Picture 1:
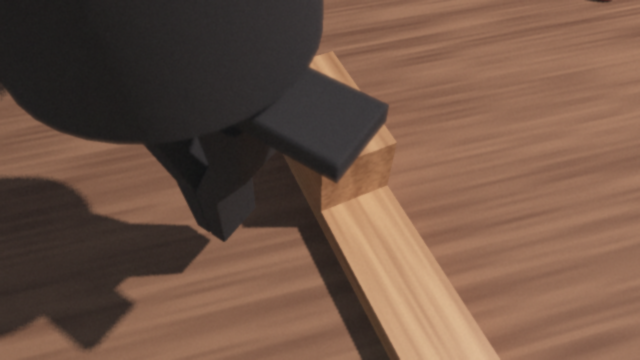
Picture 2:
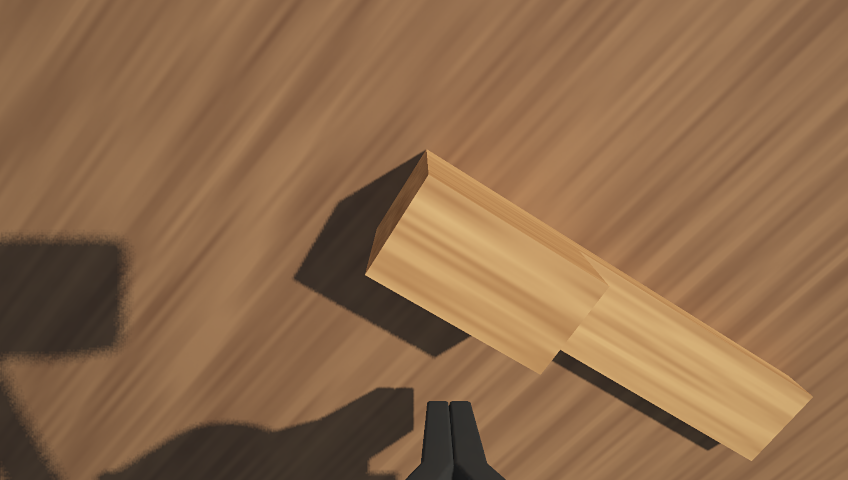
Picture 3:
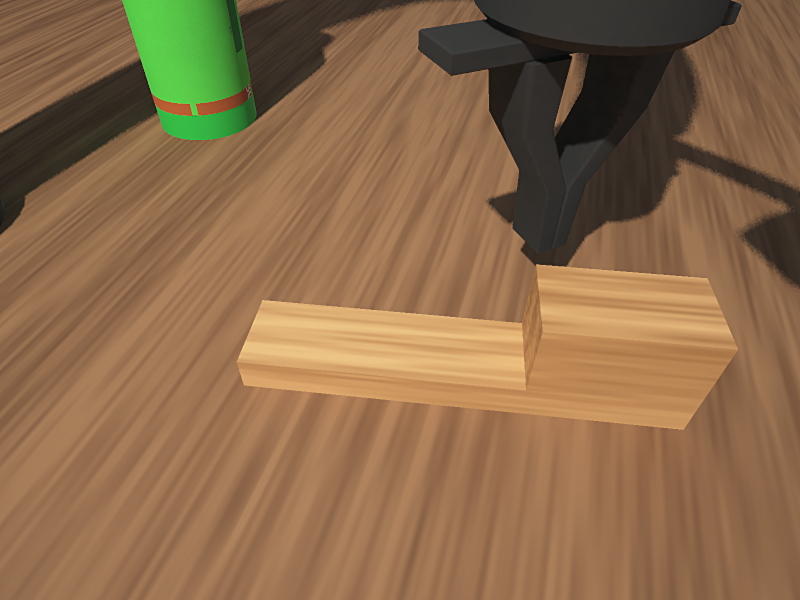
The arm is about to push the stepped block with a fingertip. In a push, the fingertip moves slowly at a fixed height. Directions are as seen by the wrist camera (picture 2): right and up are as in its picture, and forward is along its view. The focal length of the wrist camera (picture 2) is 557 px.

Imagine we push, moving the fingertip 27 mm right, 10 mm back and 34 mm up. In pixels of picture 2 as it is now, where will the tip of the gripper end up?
(544, 321)

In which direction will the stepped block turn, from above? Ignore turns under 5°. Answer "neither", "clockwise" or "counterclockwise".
neither

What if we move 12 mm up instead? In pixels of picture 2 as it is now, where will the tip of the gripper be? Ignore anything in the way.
(448, 386)
